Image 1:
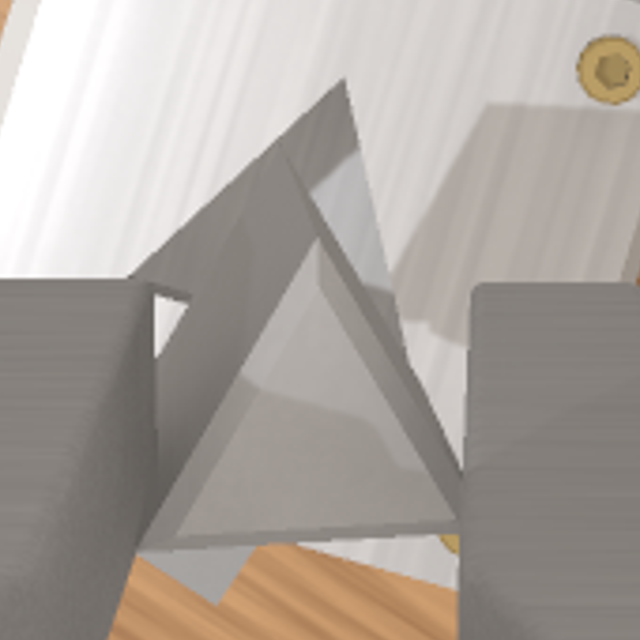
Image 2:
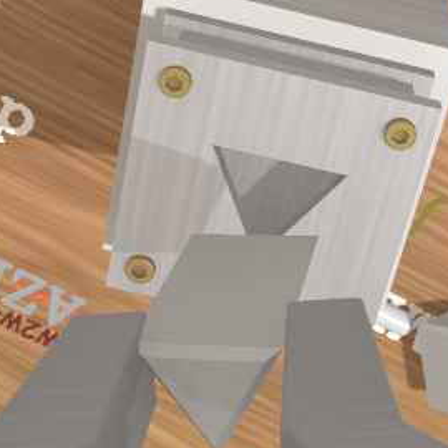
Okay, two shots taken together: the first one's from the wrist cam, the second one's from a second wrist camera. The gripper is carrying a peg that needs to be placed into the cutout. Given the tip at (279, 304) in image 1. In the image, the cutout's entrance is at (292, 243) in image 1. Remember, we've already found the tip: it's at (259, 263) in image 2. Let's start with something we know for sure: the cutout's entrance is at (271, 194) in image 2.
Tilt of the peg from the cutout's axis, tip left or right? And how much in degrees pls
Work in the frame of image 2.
right, 7°
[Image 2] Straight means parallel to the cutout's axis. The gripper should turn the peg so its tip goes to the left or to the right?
So the tip goes to the left.
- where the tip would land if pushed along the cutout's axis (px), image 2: (271, 195)
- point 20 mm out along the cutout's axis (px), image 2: (260, 257)
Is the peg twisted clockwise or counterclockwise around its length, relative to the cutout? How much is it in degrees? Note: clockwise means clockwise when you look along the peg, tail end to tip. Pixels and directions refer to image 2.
counterclockwise, 17°
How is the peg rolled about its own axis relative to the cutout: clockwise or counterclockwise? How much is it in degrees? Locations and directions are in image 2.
counterclockwise, 17°
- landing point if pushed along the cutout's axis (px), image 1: (292, 242)
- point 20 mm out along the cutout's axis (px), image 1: (279, 300)
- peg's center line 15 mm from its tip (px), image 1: (296, 369)
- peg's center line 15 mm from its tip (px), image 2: (235, 320)
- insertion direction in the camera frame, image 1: [-0.08, -0.02, 1.00]
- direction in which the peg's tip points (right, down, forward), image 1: [-0.19, -0.06, 0.98]
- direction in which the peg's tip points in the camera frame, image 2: [0.15, -0.37, 0.92]
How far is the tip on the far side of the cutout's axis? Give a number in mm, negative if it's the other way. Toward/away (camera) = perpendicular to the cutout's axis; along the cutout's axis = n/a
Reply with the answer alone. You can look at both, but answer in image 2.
+0.1
